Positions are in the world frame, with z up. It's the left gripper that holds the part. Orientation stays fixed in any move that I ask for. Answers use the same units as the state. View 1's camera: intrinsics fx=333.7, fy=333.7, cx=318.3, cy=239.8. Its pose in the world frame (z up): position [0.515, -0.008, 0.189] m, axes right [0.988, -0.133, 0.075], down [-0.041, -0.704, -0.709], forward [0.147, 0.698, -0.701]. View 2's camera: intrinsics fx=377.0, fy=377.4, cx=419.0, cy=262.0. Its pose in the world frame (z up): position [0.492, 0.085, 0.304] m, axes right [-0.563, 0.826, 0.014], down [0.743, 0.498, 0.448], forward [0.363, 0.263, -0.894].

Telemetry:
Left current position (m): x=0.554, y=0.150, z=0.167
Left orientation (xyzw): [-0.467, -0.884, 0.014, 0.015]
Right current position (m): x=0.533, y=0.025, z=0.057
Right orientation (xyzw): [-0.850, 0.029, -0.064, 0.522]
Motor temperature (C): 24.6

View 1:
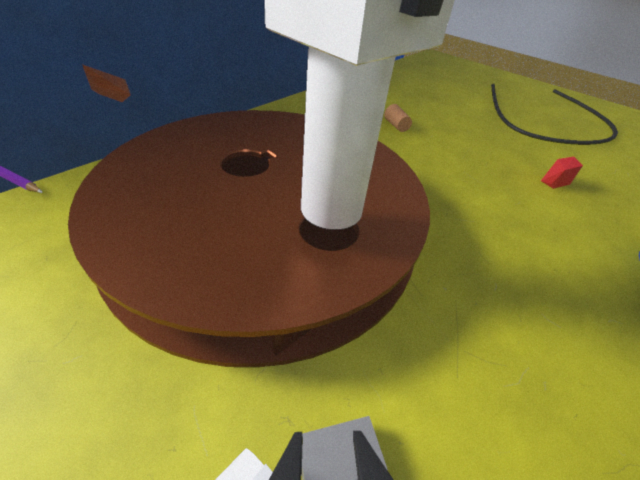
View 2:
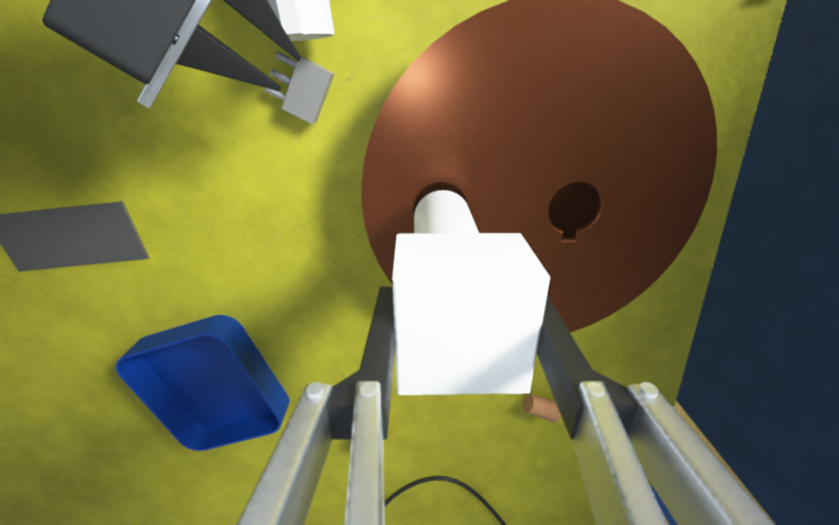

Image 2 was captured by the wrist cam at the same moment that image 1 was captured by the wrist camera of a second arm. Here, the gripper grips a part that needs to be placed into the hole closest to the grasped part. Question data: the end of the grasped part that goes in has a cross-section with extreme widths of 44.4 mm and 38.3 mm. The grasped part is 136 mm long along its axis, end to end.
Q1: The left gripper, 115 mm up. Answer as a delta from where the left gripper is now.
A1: x=0.000, y=0.000, z=0.115
